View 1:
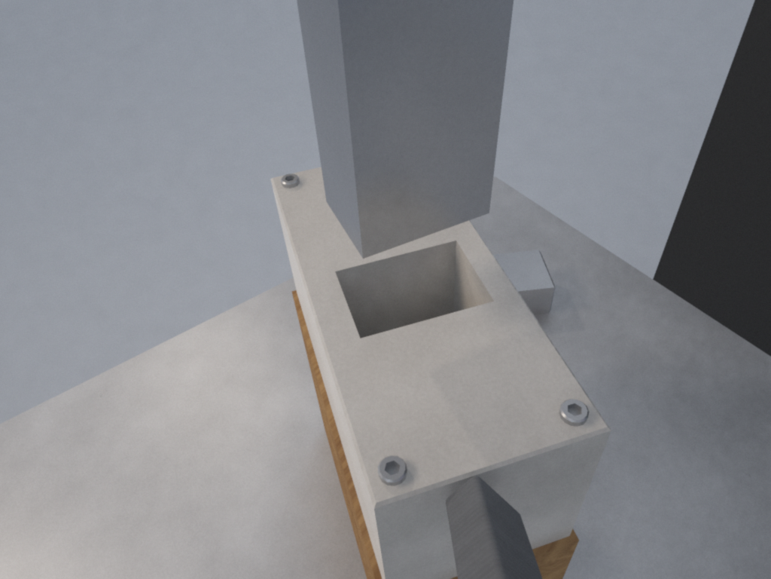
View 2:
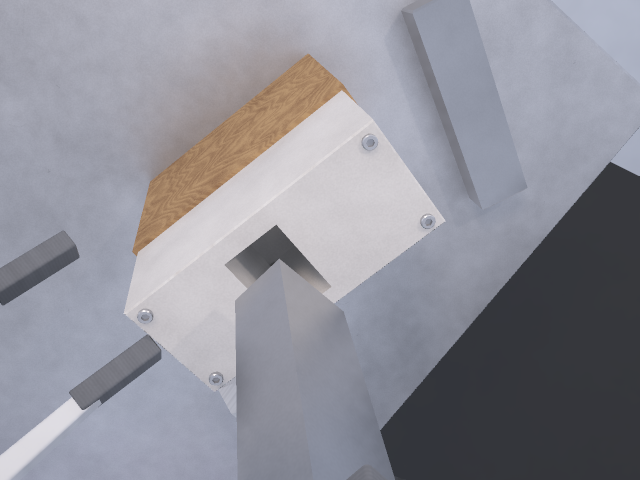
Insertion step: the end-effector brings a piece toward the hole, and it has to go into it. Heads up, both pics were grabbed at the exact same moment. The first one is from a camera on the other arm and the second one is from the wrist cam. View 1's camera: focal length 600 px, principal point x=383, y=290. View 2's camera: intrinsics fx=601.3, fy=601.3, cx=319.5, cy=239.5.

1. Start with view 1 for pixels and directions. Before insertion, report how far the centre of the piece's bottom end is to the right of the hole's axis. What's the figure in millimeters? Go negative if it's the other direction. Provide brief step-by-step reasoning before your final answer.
Tip at x=406, y=211, hole at x=411, y=285
Gap along the axis ≈ 22.5 mm
Pushed straight in, it lands at x=409, y=281
Its miss has a component of 2.4 px to the left
Scale that way ≈ 3.95 px/mm
Offset = 2.4 / 3.95 = 0.6 mm
=> -0.6

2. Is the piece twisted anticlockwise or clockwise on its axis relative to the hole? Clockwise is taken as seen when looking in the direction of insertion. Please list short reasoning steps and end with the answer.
Across its tip, its midline runs from x=349, y=231 to x=460, y=192
Matched to the hole, that would run from x=346, y=225 to x=464, y=197
So it's rolled about 8° anticlockwise
=> anticlockwise

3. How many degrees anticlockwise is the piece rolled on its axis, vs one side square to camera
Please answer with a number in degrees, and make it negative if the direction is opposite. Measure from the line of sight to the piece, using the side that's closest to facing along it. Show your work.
Across its tip, its midline runs from x=349, y=231 to x=460, y=192
Square to the camera, that would run from x=344, y=212 to x=468, y=209
So it's rolled about 26° anticlockwise
=> 26

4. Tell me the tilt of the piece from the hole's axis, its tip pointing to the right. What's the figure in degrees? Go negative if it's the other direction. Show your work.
Tip at x=406, y=211
30 mm back along its center line: x=404, y=90
If it were straight, that would be at x=401, y=87
The difference has a component of 2.5 px to the right
At about 5.23 px/mm, that's 2.5 / 5.23 = 0.5 mm
Its back end leans asin(0.5 / 30) = 1° that way, so its tip points to the left
=> -1

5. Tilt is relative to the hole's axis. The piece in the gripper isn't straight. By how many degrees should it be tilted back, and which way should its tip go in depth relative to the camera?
3°, tip toward the camera

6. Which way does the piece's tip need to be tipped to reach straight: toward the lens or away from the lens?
Toward the lens, by 3°.

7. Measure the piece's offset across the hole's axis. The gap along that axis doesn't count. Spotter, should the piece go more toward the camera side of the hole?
Yes
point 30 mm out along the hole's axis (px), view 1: x=408, y=188
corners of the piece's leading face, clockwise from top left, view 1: x=333, y=207, x=441, y=171, x=481, y=215, x=366, y=257
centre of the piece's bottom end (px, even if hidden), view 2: x=290, y=304
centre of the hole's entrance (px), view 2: x=279, y=276
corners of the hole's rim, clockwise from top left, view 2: x=224, y=264, x=276, y=224, x=331, y=286, x=282, y=323
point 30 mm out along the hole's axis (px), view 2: x=289, y=319
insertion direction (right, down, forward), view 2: [-0.17, -0.41, 0.89]
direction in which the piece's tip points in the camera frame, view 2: [-0.13, -0.44, 0.89]
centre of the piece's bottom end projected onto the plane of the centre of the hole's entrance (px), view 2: x=282, y=273
